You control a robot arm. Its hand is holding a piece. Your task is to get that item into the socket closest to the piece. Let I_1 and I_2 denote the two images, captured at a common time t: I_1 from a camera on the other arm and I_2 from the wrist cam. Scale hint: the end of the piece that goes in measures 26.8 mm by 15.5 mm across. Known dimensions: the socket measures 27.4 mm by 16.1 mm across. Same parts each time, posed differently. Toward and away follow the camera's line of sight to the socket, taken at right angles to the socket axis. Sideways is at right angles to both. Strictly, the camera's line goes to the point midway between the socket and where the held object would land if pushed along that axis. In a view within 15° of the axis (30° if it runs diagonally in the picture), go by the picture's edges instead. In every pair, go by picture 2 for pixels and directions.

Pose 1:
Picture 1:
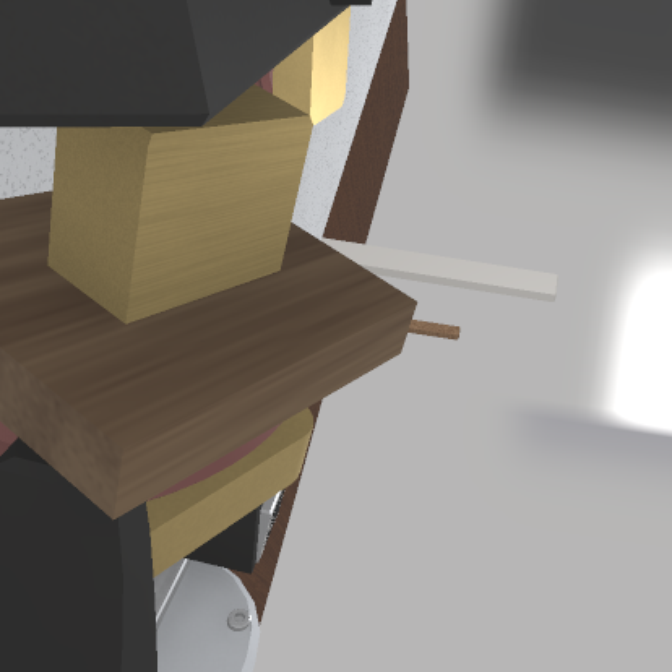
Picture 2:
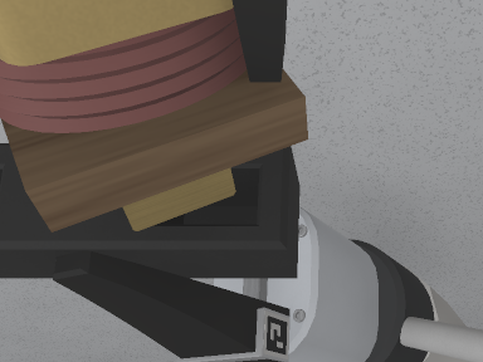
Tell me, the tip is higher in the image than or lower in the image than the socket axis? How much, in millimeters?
2.0 mm lower

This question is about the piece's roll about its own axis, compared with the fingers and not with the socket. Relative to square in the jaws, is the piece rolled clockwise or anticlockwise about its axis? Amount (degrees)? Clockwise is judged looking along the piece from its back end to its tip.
29 degrees anticlockwise

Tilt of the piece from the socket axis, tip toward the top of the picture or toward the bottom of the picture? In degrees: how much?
20 degrees down
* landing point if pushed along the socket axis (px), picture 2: [181, 201]

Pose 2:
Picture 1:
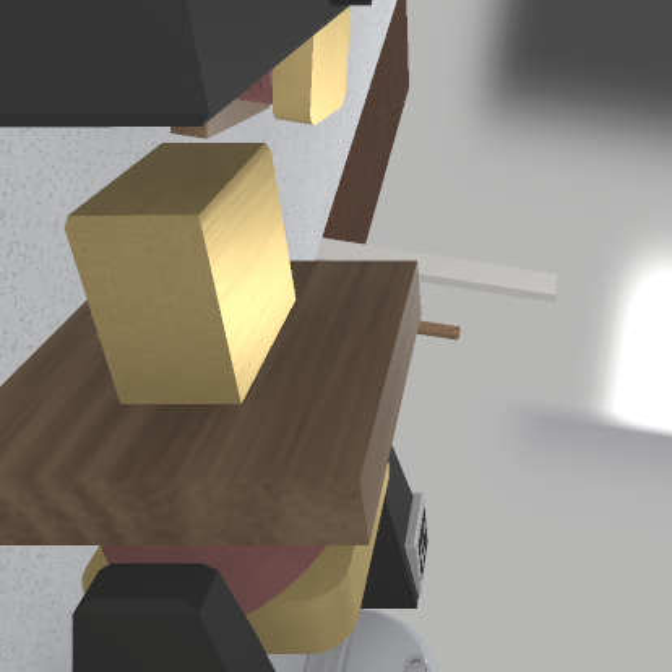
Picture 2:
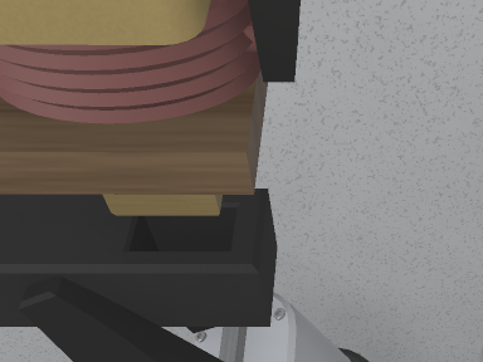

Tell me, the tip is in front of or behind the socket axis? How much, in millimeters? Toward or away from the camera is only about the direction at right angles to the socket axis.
0.0 mm

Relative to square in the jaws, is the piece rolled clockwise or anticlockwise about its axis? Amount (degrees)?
0 degrees

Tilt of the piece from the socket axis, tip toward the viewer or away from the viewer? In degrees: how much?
0 degrees
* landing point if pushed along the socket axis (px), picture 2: [183, 226]

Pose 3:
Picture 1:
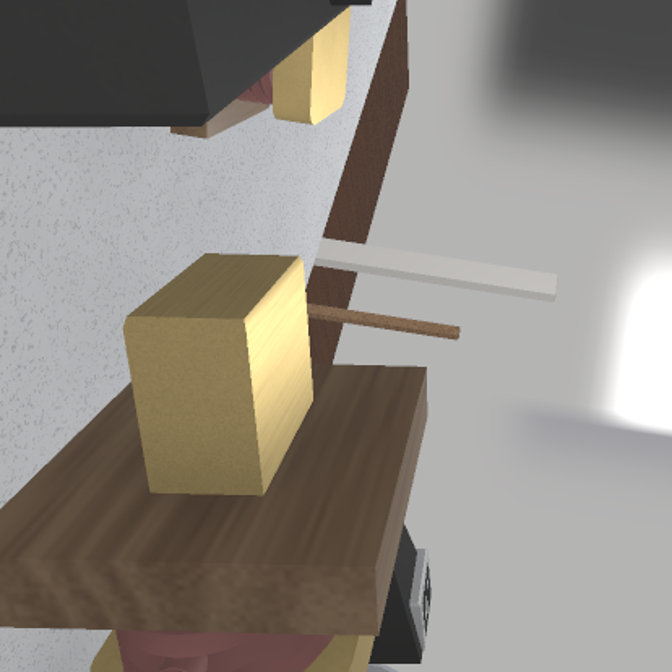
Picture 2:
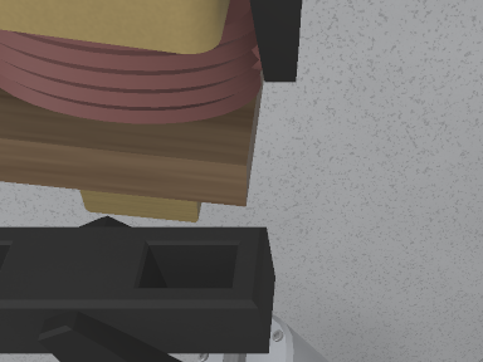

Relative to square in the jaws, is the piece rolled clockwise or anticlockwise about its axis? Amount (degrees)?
0 degrees
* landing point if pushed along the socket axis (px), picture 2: [177, 267]

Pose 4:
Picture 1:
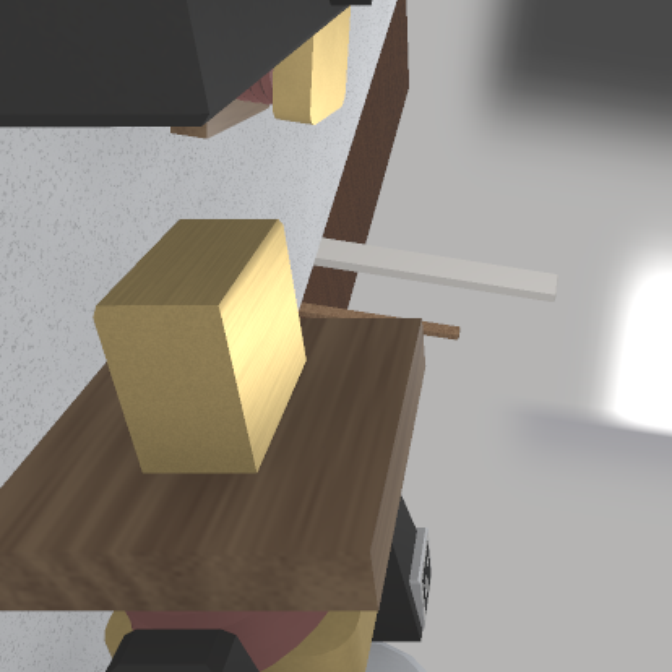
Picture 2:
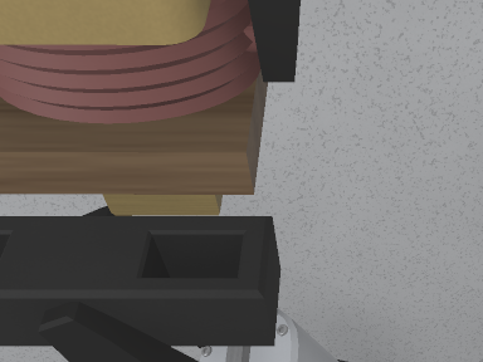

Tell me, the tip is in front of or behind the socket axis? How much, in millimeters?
0.0 mm

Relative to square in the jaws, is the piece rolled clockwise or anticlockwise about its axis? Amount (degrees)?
0 degrees

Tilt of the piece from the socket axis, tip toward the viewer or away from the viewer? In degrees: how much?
0 degrees
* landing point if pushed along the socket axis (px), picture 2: [193, 253]
